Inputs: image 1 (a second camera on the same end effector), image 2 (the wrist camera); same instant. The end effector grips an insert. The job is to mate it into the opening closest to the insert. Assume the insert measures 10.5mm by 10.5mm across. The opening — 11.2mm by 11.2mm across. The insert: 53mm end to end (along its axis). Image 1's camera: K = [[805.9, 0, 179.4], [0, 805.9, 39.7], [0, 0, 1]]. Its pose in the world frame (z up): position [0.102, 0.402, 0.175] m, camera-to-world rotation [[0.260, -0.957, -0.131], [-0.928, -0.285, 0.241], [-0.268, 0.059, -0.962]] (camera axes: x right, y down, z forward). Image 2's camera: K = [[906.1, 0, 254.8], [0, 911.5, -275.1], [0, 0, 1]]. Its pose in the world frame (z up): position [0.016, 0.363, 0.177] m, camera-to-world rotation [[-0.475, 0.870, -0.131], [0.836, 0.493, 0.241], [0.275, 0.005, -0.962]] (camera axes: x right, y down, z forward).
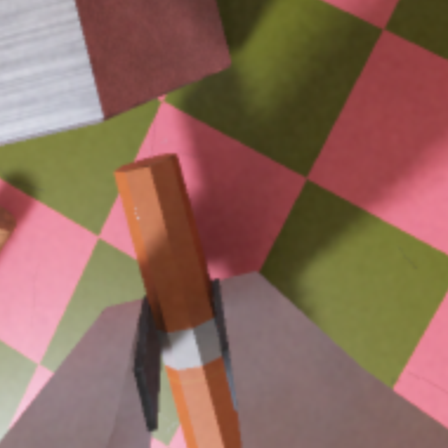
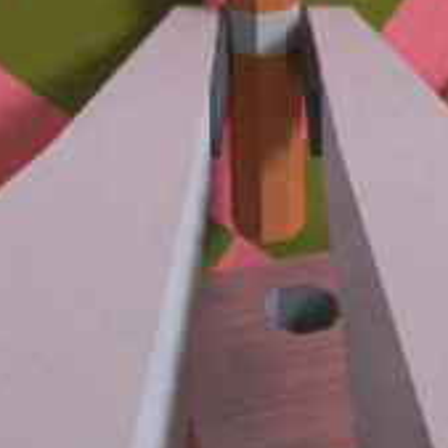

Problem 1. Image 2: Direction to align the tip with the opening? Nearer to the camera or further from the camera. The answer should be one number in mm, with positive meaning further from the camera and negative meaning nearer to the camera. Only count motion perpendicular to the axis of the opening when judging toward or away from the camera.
-1.2

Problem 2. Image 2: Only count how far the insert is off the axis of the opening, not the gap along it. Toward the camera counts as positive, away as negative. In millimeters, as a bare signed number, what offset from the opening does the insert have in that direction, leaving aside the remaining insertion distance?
-1.2

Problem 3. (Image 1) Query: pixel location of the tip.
(145, 161)

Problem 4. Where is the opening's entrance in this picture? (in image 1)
(98, 101)

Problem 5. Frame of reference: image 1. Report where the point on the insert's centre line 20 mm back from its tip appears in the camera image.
(175, 274)

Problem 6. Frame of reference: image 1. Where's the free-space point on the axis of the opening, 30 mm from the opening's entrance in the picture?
(141, 272)

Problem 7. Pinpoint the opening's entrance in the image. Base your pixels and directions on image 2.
(302, 307)

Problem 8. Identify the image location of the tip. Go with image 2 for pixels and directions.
(267, 223)

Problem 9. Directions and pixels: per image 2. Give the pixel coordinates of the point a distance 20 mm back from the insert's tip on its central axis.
(264, 92)

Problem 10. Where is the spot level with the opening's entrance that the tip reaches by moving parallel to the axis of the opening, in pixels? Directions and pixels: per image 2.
(268, 302)

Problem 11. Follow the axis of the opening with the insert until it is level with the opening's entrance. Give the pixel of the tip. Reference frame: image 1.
(128, 93)
